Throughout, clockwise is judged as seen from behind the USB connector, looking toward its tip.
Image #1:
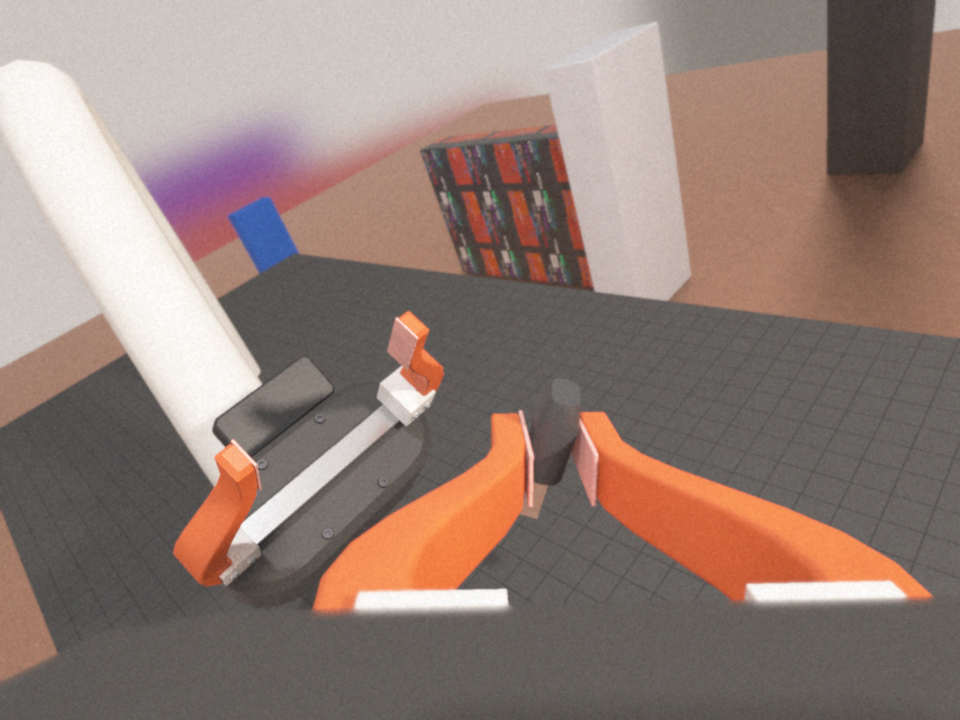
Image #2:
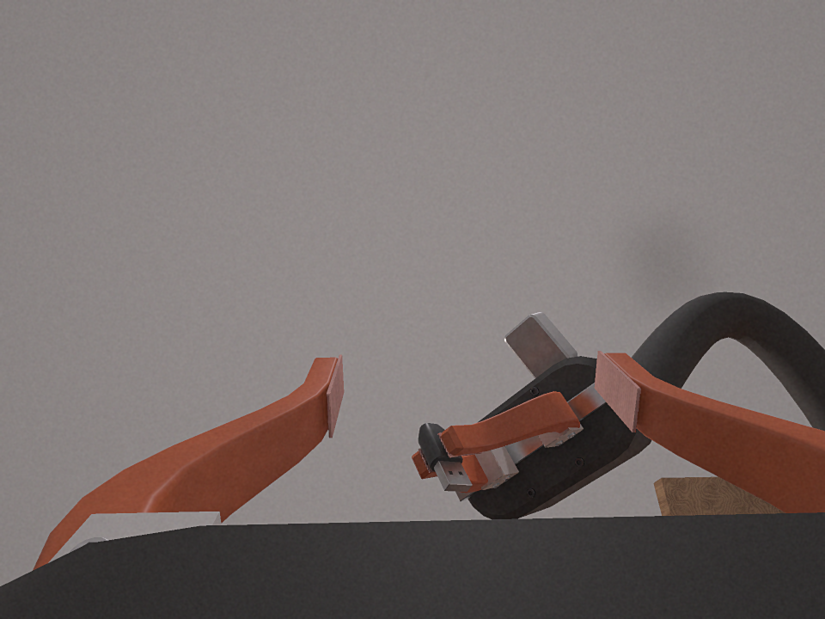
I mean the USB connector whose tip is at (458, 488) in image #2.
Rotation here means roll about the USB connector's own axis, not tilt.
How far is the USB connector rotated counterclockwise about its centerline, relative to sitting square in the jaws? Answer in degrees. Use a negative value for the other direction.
-11
